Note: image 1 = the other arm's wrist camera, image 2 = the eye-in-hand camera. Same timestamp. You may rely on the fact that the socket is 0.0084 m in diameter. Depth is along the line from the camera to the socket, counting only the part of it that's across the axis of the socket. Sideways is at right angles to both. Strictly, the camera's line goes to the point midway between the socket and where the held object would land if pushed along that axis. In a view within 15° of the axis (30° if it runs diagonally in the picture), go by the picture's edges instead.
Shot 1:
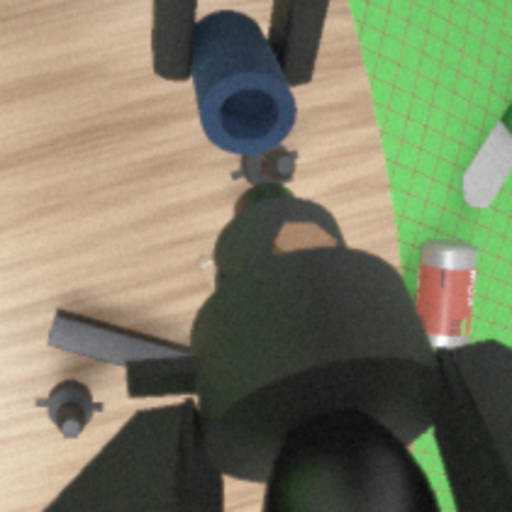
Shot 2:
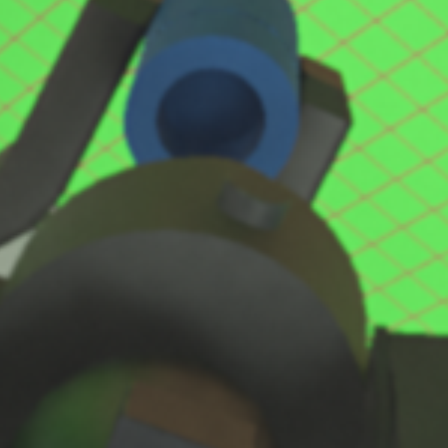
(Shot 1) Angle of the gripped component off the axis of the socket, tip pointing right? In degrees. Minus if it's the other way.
-2
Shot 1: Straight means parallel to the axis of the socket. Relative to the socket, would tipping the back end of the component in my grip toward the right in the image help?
No
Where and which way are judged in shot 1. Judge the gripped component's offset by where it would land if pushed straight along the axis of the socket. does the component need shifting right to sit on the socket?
yes
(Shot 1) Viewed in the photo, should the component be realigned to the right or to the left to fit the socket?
Right
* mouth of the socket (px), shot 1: (249, 115)
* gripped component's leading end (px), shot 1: (264, 207)
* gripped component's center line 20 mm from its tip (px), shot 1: (308, 353)
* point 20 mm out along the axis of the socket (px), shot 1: (276, 209)
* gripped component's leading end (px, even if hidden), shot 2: (213, 221)
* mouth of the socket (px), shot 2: (210, 120)
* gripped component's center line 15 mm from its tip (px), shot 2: (189, 317)
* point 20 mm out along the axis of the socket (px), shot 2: (194, 218)
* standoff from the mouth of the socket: 19.5 mm
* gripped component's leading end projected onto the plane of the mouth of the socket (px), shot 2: (226, 125)
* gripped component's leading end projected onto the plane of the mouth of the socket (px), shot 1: (239, 116)
